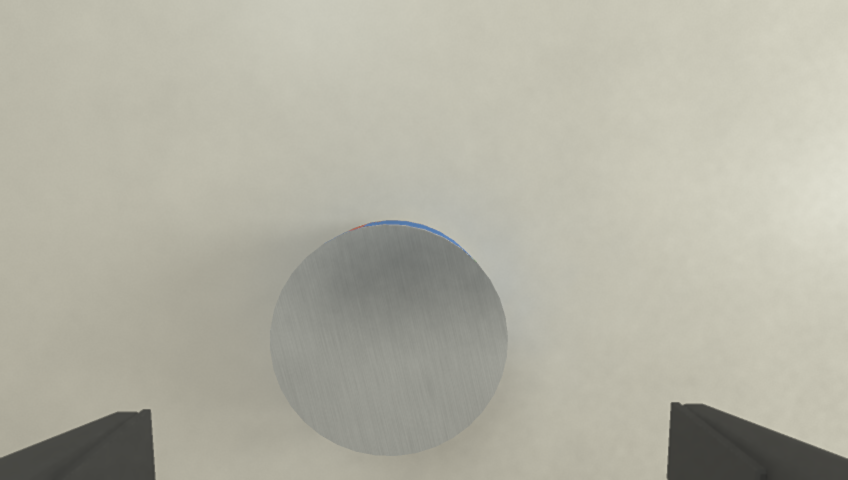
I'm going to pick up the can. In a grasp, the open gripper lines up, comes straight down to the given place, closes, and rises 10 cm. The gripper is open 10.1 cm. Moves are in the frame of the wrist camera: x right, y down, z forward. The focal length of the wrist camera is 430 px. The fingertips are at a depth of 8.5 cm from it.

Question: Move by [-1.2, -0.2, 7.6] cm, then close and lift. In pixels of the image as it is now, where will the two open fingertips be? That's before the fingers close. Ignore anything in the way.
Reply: [249, 342] and [520, 339]

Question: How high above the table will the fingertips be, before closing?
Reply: 2.8 cm

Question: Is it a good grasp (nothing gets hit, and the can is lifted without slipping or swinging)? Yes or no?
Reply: Yes

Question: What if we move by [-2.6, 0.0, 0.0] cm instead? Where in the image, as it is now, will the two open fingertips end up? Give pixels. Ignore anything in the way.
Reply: [23, 447] and [539, 439]

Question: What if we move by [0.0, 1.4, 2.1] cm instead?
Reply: [208, 465] and [619, 458]
